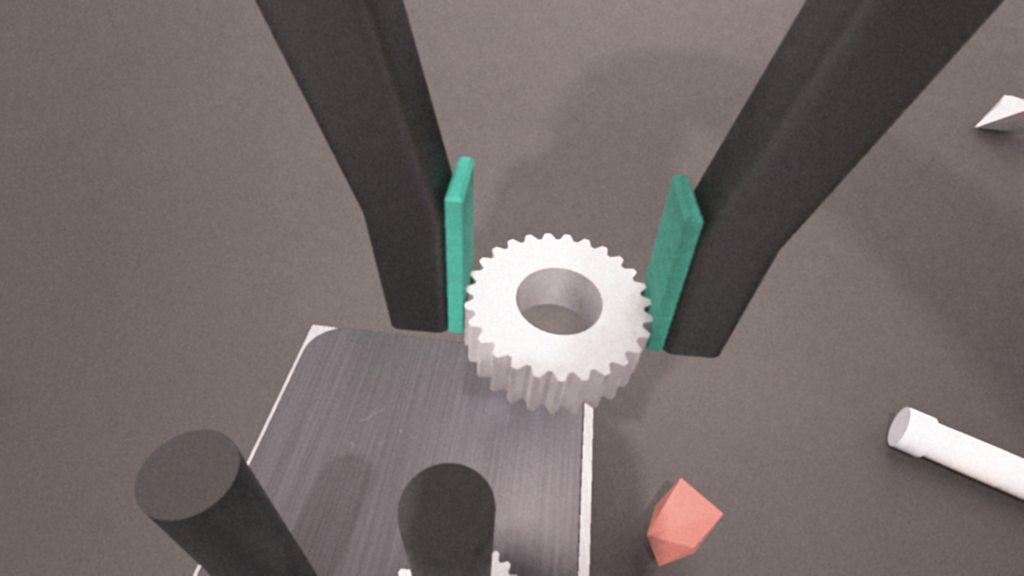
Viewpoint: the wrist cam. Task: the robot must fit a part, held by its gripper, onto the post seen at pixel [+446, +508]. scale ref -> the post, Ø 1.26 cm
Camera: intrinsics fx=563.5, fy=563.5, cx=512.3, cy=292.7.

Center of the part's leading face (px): (551, 335)
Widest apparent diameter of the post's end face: 101 px
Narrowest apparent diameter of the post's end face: 94 px
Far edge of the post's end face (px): (453, 462)
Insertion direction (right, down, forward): [-0.05, 0.68, 0.73]
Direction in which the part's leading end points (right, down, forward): [-0.07, 0.64, 0.76]
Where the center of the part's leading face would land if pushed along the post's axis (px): (549, 349)
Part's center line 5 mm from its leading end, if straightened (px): (555, 314)

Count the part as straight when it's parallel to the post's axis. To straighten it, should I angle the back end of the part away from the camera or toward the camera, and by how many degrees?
Away from the camera, 3.1 degrees

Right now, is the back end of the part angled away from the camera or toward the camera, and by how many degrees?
Toward the camera, 3.1 degrees

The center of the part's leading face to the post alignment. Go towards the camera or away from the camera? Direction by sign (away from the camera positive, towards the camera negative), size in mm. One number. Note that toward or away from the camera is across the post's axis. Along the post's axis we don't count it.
-26.9

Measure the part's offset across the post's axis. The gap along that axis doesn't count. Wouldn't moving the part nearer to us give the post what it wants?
Yes

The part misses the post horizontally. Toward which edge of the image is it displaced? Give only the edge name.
right
